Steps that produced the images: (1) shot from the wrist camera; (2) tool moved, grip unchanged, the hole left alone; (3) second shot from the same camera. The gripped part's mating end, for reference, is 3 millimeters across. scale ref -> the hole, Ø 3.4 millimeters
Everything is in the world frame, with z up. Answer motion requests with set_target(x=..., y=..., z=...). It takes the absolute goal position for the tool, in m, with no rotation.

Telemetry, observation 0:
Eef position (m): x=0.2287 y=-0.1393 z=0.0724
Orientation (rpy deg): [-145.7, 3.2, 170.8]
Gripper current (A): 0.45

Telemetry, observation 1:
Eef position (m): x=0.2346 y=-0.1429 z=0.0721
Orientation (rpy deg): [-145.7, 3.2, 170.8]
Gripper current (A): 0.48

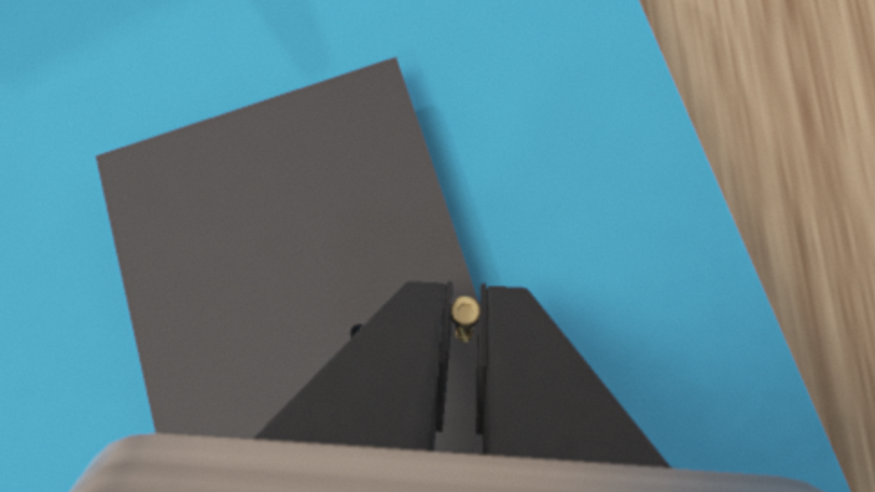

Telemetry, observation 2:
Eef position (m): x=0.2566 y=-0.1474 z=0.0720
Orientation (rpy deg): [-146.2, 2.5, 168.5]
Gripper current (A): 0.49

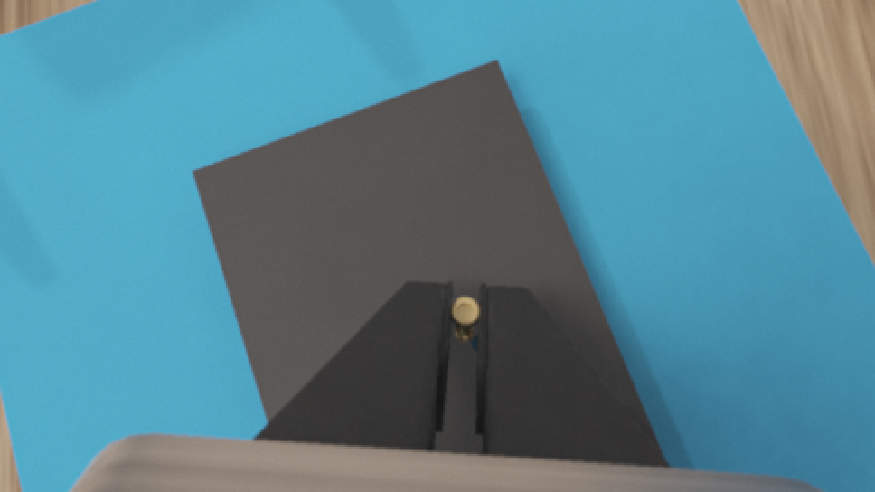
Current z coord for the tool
0.0720 m
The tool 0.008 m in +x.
set_target(x=0.2646, y=-0.1474, z=0.0720)
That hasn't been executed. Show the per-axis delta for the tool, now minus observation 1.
x=0.0220 y=-0.0045 z=-0.0001
